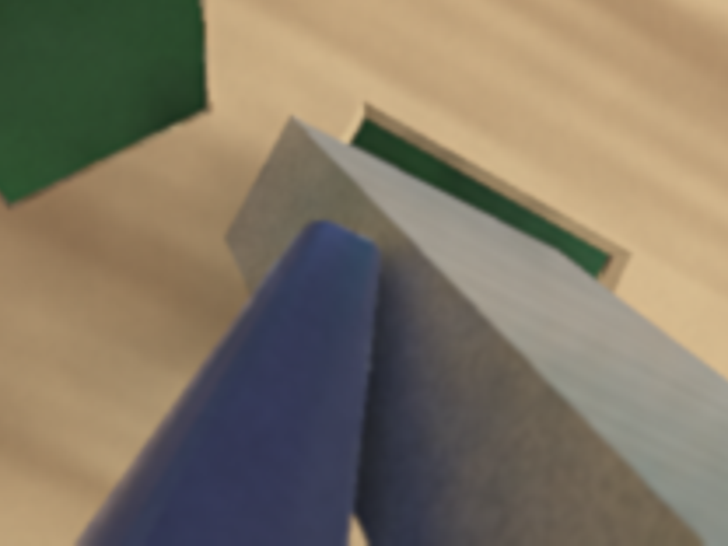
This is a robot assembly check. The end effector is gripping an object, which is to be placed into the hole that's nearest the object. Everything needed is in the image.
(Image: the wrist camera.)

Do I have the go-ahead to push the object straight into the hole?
Not yet. Shift the object 6.2 mm right and 1.9 mm down in the image. Then guide it straight in.
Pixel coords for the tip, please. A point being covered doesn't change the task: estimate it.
(392, 240)
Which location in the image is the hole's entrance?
(463, 250)
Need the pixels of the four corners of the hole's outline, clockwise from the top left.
(366, 117), (617, 259), (558, 380), (297, 241)
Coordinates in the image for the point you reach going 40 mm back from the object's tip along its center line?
(584, 449)
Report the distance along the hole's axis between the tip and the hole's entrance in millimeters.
2.9 mm
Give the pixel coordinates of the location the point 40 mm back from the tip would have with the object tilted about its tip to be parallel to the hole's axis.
(590, 442)
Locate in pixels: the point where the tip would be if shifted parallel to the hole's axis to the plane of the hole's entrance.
(384, 231)
